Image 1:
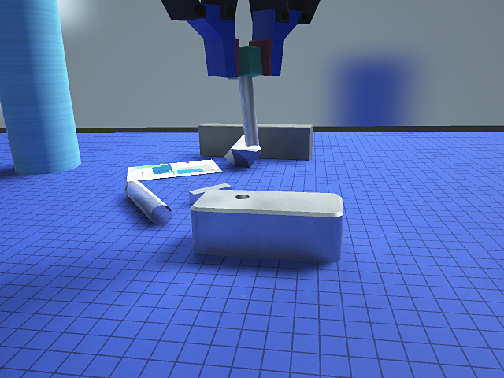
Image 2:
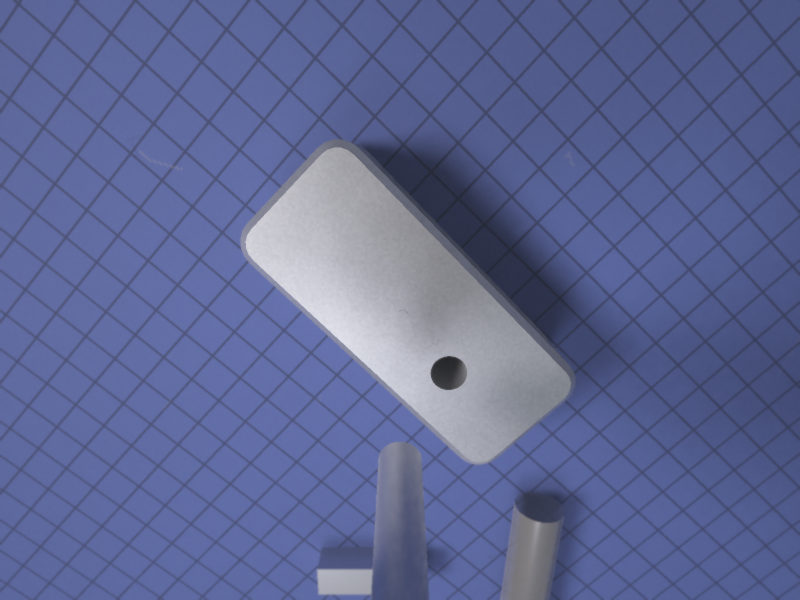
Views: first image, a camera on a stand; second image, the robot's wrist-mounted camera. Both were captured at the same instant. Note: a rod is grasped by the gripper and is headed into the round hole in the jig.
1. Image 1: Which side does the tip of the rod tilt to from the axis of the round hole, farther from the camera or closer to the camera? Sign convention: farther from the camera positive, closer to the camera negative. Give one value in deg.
-7.1
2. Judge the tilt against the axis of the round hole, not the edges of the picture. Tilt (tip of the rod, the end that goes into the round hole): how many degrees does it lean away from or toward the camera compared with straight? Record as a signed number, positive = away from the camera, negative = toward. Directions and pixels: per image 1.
-7.1°
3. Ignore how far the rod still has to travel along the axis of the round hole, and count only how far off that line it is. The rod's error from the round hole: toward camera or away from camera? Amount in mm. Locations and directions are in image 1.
Away from camera, 9.8 mm.
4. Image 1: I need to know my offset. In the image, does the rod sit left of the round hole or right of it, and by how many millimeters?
Right of it, 6.6 mm
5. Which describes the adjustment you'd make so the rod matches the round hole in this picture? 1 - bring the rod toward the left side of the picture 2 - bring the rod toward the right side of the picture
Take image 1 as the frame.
1
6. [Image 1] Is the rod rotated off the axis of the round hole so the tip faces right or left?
right
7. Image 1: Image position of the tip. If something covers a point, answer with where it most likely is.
(252, 146)
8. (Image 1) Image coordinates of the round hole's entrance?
(242, 196)
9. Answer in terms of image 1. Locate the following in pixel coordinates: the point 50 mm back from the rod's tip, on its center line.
(242, 51)
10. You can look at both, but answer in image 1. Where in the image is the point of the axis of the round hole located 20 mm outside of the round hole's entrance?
(240, 161)
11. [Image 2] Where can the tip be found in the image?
(400, 455)
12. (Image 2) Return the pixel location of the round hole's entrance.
(448, 373)
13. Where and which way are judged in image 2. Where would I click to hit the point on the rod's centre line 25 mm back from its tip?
(400, 584)
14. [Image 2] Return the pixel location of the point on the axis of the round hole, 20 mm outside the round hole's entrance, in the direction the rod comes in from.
(458, 416)
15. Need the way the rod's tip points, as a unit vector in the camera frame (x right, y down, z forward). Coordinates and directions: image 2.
[0.00, -0.40, 0.92]
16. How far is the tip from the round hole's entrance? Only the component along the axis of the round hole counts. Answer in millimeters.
25.7 mm
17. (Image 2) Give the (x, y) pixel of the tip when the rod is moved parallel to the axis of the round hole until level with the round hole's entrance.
(399, 392)
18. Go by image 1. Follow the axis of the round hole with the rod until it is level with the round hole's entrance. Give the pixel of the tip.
(253, 191)
